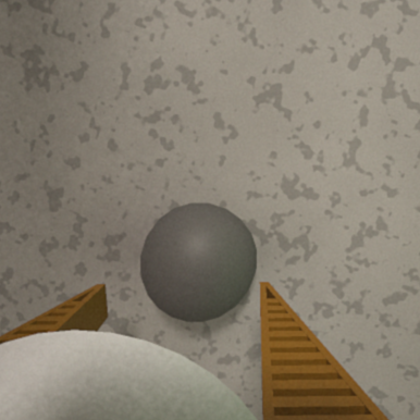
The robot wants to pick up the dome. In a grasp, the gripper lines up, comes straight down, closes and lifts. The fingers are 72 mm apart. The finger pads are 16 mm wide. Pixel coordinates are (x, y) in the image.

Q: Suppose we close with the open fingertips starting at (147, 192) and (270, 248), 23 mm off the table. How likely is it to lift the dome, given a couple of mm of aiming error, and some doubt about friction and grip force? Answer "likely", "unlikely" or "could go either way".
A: unlikely
